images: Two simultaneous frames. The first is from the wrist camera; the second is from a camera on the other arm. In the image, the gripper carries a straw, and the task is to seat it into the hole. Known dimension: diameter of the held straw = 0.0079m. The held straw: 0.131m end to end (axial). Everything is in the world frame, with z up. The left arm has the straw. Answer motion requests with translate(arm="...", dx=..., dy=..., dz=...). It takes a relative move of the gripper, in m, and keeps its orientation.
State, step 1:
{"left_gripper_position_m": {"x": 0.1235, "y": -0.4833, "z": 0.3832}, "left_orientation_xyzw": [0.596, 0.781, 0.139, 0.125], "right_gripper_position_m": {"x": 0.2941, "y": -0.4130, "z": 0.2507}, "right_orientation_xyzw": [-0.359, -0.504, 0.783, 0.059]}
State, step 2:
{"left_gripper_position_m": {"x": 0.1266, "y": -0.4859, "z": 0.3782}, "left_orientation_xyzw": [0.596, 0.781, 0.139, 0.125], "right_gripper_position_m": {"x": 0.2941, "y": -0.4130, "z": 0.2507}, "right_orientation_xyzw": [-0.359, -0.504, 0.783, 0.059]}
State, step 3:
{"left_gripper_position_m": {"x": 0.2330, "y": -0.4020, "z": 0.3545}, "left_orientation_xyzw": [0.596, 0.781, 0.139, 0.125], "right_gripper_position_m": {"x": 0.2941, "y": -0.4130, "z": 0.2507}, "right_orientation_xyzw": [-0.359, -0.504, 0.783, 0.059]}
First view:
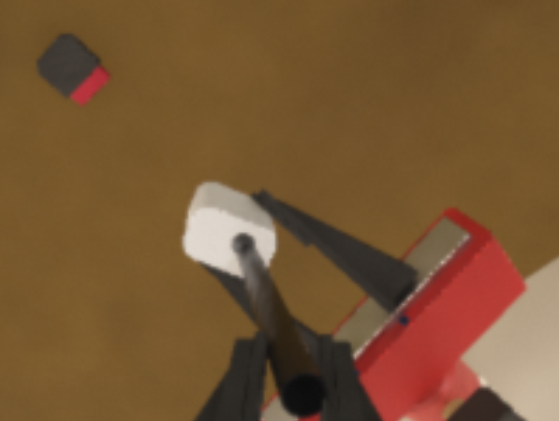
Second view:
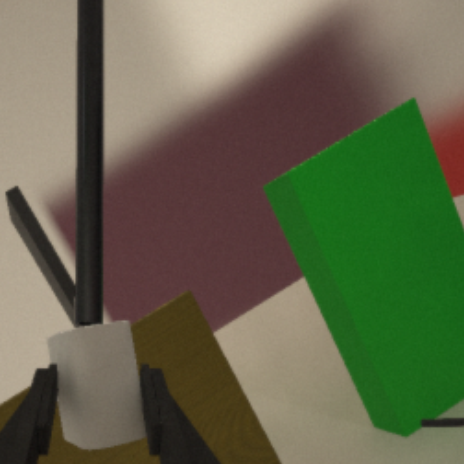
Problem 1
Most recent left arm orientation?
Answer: [0.596, 0.781, 0.139, 0.125]
